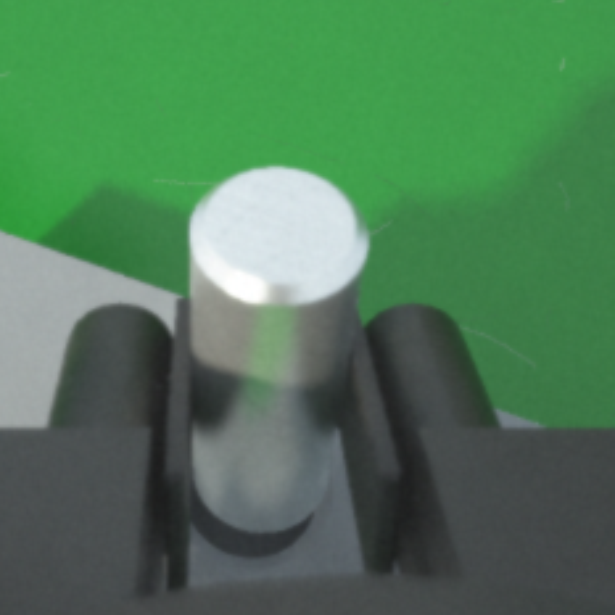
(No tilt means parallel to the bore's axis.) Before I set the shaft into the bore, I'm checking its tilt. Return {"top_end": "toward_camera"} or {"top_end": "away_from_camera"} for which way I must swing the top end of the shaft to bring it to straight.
{"top_end": "toward_camera"}
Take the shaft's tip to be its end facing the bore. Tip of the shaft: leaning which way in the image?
Right
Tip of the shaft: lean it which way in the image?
Left
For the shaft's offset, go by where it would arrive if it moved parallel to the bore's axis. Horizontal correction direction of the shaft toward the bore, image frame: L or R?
L
